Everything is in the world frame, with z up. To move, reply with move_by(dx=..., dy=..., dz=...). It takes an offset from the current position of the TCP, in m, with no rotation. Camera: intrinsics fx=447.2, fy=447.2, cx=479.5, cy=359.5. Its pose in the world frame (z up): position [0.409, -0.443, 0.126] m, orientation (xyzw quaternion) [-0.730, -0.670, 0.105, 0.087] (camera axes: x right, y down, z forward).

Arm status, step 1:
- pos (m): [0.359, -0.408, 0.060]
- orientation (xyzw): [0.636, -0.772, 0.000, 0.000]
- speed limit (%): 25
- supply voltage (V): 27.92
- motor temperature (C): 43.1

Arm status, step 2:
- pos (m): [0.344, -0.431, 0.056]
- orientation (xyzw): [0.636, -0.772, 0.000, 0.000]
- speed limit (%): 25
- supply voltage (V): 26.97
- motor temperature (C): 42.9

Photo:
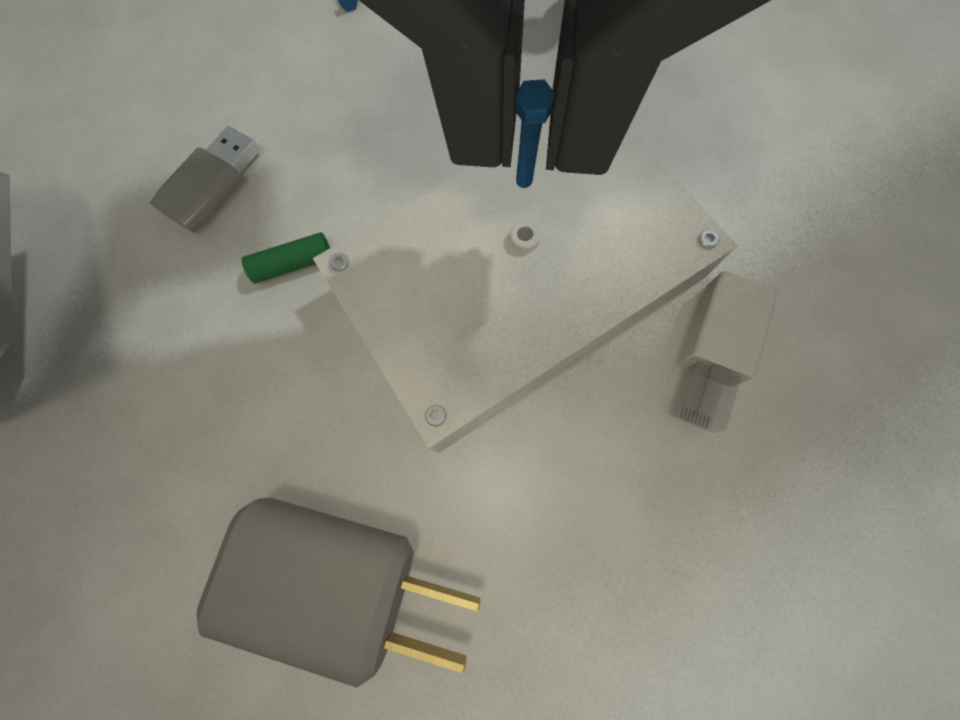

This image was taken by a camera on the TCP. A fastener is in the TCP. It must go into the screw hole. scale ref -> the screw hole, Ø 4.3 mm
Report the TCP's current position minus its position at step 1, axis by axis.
[-0.015, -0.023, -0.004]
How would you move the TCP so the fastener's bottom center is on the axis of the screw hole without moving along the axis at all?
move_by(dx=0.004, dy=0.001, dz=0.000)
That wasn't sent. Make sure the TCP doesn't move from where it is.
move_by(dx=0.000, dy=0.000, dz=0.000)
